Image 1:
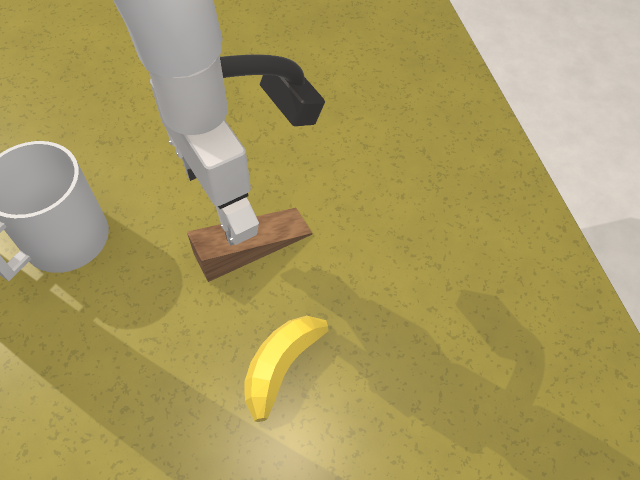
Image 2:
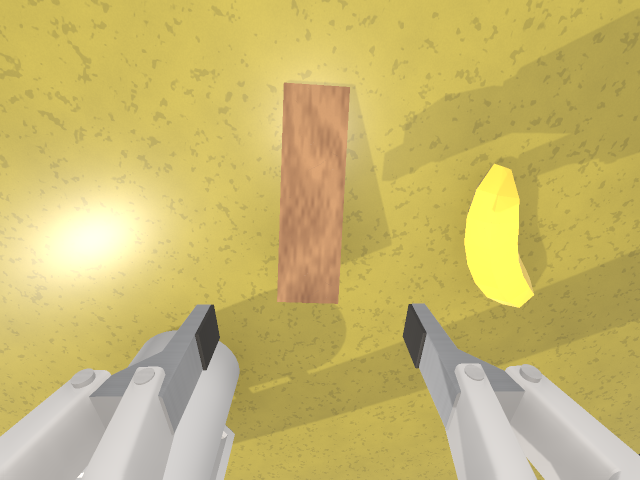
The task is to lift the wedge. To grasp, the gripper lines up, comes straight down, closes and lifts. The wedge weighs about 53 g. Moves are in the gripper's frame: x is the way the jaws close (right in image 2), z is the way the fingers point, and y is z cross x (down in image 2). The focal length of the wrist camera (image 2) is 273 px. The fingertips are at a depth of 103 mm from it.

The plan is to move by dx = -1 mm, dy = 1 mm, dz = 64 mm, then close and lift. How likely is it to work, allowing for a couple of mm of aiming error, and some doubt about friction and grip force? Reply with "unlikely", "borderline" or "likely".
likely
